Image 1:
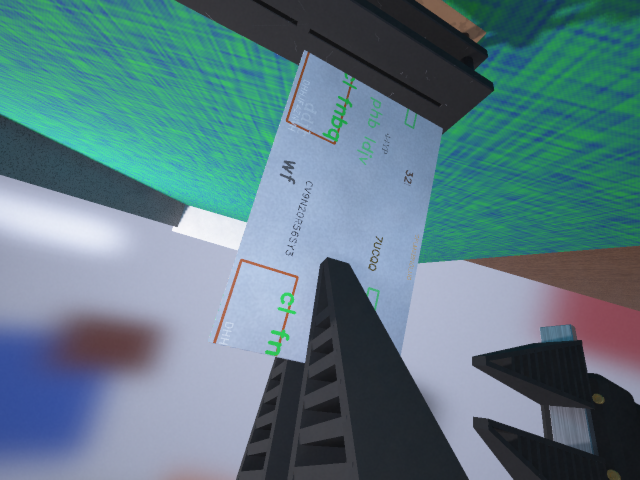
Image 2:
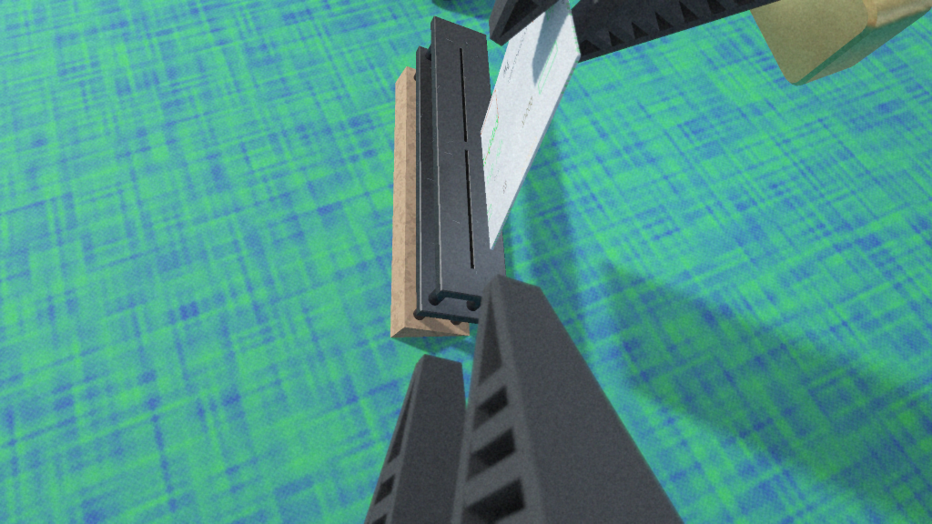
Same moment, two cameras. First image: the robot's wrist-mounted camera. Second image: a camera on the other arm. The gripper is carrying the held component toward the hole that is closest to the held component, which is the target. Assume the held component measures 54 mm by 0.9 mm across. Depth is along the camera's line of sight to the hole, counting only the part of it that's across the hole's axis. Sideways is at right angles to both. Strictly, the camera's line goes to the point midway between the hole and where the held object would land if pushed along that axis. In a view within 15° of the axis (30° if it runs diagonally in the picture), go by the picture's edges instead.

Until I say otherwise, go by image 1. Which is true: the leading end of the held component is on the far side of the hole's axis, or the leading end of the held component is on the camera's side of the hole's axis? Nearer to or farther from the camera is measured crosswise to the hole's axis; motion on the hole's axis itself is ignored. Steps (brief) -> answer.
Image 1: tip at (378, 92), hole at (380, 71)
Image 2: tip at (486, 187), hole at (469, 205)
Let g be the gap along the axis, d the offset away from image 1's camera, and s the offset to the right in image 1
s ≈ -0.1 mm
In image 1 it looks 6.1 mm out along the axis: 0.57 g + 0.82 d = 6.1
In image 2 it looks 9.2 mm out along the axis: 0.67 g - 0.68 d - 0.29 s = 9.2
Solving: g = 12.5 mm, d = -1.2 mm
Answer: Camera's side

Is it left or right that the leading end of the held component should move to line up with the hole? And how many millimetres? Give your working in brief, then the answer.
Tip at (378, 92), hole at (380, 71)
Gap along the axis ≈ 12.5 mm
Pushed straight in, it lands at (380, 68)
Its miss has a component of 0.3 px left
Scale that way ≈ 2.93 px/mm
Offset = 0.3 / 2.93 = 0.1 mm
Answer: 0.1 mm right

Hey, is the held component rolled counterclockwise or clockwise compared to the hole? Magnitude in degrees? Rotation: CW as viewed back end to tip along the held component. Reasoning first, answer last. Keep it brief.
Across its tip, its midline runs from (308, 52) to (439, 127)
Matched to the hole, that would run from (308, 52) to (439, 127)
So it's rolled about 0°
Answer: 0°

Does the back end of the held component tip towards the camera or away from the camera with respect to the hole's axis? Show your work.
If it were straight, the held component would be seen about 38° from end-on
It's seen about 50° from end-on
Its back end leans 50 - 38 = 12° away from the camera, so its tip points towards the camera
Answer: Away

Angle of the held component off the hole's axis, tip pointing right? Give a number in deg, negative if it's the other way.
9

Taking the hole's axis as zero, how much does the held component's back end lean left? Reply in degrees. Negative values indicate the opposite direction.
9
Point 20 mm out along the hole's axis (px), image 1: (378, 112)
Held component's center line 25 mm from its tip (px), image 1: (362, 160)
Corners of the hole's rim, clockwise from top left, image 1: (313, 31), (439, 103), (437, 106), (311, 34)
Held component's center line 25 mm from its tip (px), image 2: (502, 142)
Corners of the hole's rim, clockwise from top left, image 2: (465, 151), (468, 152), (474, 266), (471, 265)
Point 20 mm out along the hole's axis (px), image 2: (493, 177)
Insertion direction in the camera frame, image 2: [-0.44, 0.44, 0.78]
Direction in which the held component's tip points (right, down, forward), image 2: [-0.20, 0.49, 0.85]
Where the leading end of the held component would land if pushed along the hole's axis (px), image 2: (471, 204)

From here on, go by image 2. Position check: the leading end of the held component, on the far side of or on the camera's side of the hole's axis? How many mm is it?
1.1 mm to the far side

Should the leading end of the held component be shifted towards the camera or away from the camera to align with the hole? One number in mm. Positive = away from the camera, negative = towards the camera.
-1.1
